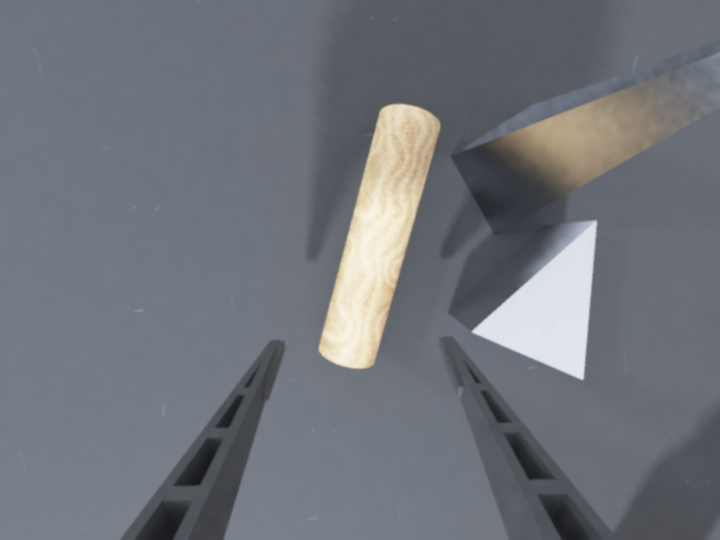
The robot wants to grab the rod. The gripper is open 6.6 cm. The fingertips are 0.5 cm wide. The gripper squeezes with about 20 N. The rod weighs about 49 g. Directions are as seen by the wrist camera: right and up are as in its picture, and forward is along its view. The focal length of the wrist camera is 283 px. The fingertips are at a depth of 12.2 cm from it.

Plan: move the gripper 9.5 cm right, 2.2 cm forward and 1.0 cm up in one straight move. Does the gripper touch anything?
Yes
